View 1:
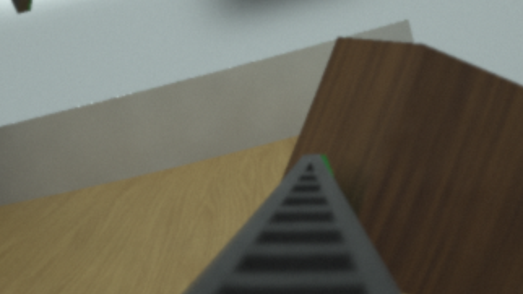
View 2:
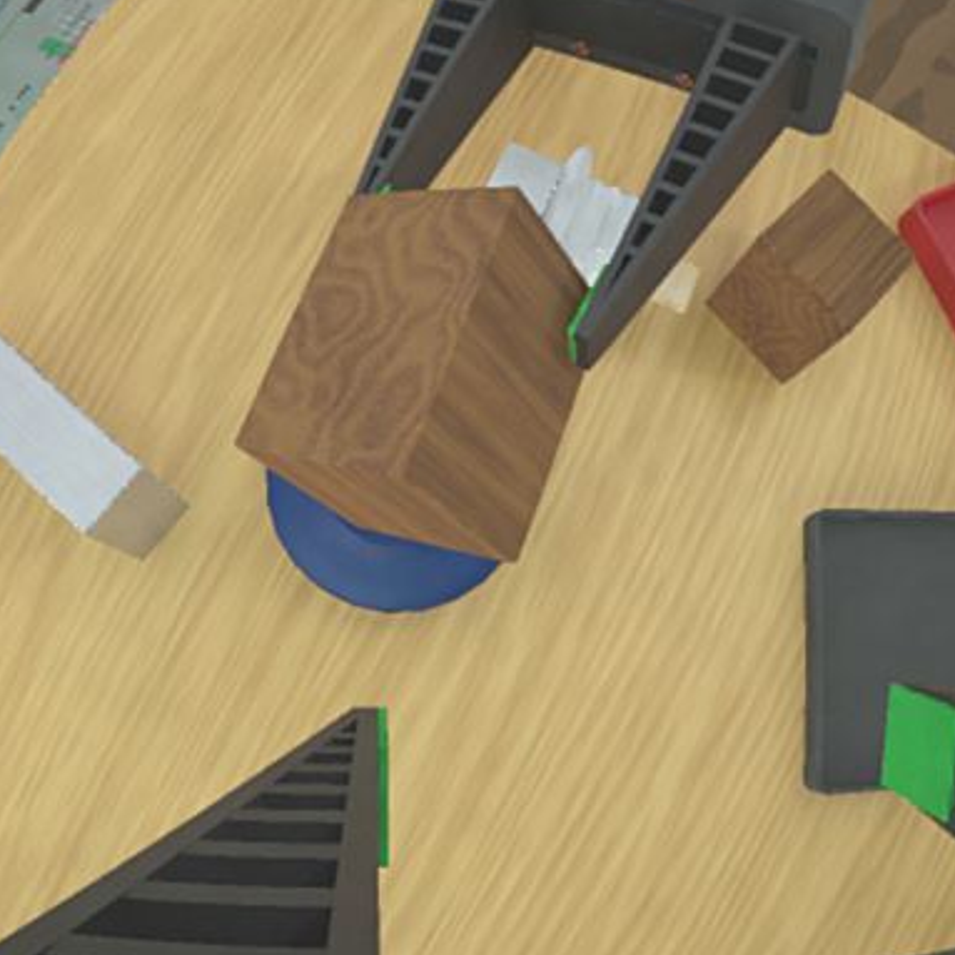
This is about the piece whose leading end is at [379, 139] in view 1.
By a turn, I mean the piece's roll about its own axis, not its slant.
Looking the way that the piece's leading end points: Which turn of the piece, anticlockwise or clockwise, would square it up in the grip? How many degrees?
22 deg anticlockwise
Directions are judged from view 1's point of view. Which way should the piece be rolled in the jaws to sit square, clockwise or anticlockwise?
anticlockwise
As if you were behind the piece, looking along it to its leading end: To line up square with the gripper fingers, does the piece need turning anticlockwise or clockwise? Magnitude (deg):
22 deg anticlockwise
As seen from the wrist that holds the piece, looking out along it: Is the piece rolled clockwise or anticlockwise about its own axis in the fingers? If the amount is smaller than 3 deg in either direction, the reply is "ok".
clockwise
